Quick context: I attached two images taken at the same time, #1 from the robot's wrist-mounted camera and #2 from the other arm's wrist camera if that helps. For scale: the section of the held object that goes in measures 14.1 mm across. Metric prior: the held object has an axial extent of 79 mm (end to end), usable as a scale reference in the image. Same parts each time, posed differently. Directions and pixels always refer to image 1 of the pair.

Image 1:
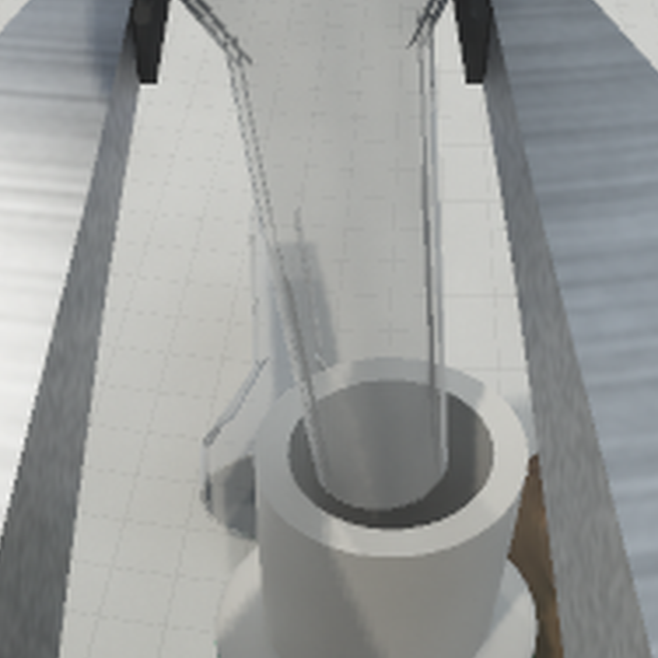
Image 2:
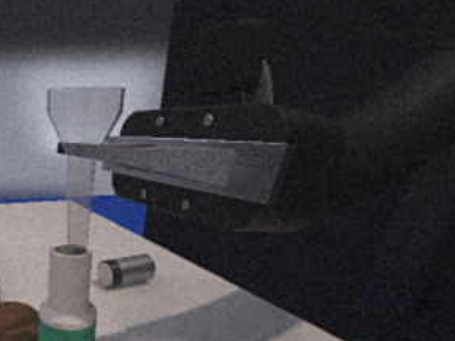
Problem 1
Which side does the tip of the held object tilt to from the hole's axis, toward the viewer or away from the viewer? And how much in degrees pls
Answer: Toward, 3°
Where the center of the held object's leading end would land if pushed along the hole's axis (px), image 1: (380, 480)

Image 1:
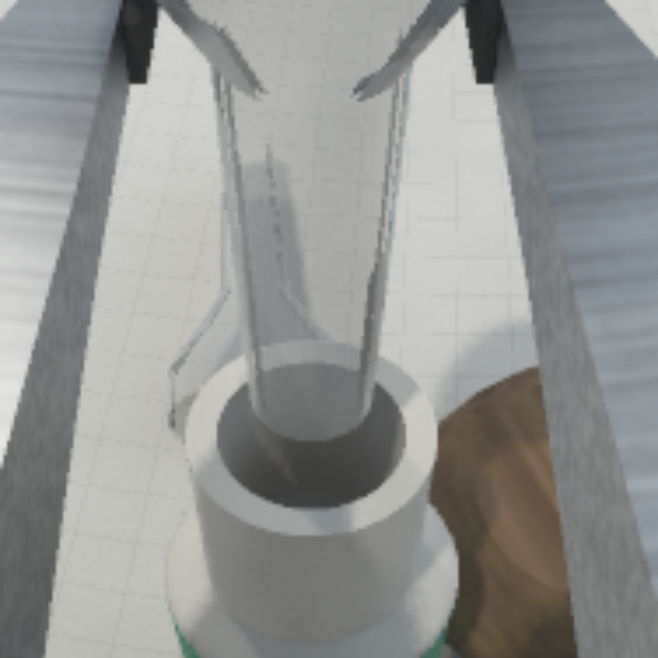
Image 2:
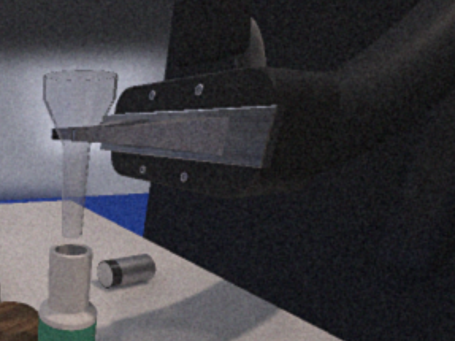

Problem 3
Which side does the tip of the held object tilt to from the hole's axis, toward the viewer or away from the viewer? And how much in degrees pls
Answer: 0°
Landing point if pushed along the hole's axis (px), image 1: (311, 433)

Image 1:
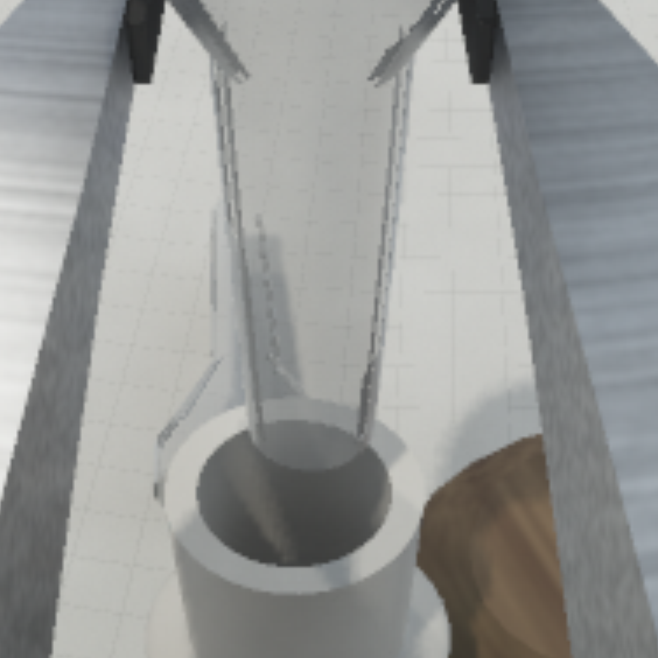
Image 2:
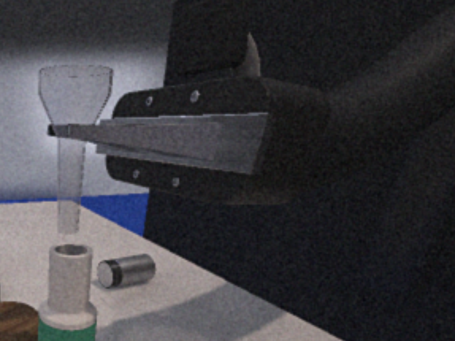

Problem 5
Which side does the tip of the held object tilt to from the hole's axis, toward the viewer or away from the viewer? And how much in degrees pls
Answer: 0°
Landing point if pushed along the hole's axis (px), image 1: (311, 477)

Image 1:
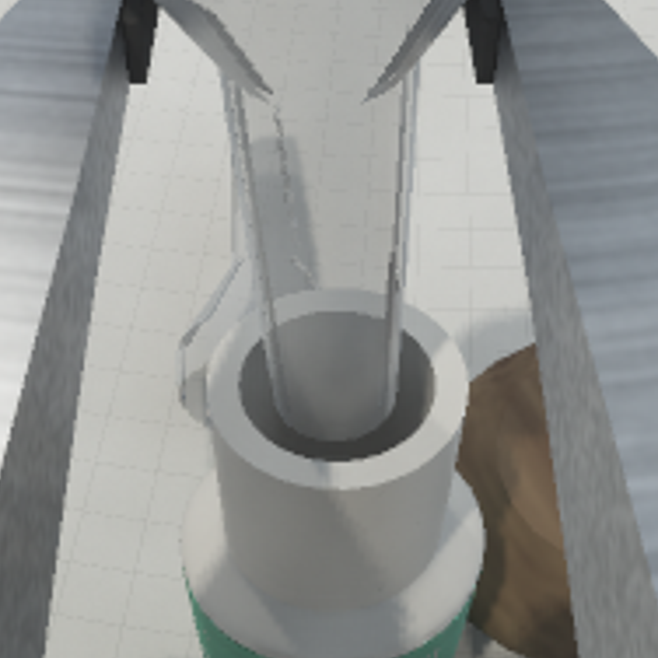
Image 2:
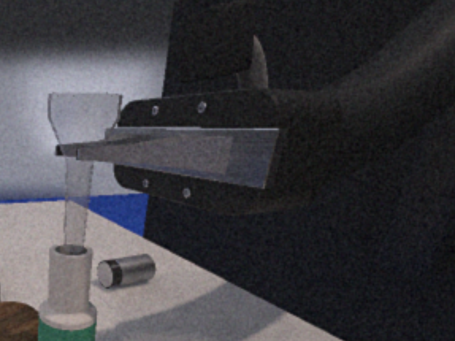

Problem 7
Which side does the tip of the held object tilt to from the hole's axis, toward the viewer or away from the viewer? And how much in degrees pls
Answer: 0°
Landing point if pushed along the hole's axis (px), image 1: (335, 395)

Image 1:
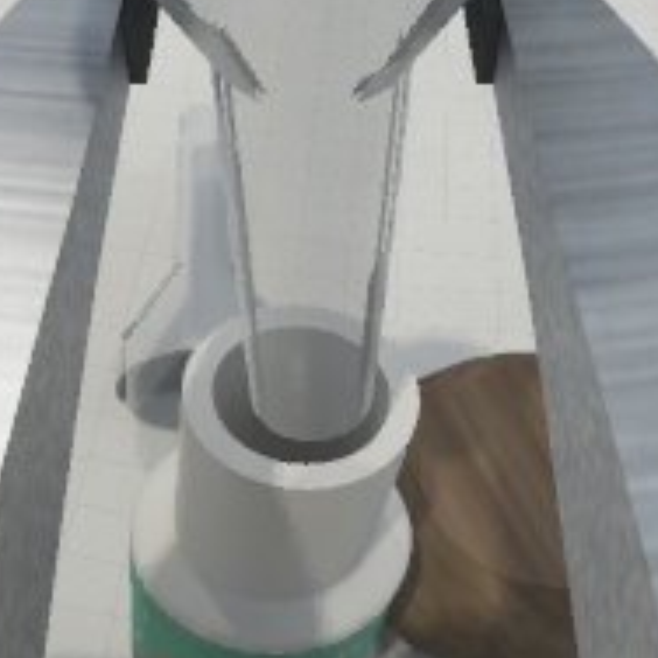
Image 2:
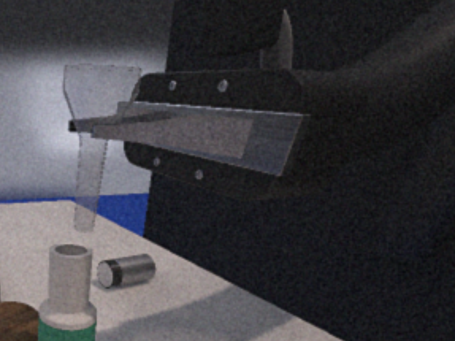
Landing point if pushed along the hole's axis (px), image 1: (299, 446)
